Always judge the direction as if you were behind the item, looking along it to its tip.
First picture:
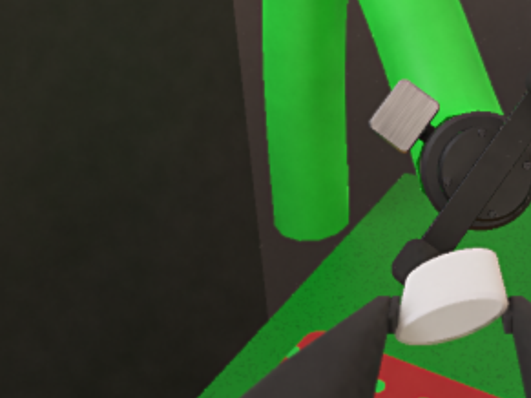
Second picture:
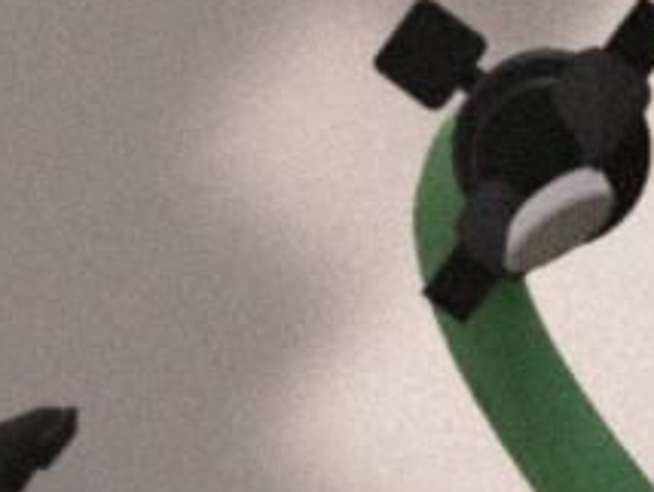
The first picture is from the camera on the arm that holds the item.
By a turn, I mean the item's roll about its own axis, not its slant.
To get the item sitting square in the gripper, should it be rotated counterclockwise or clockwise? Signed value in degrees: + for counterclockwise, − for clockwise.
-18
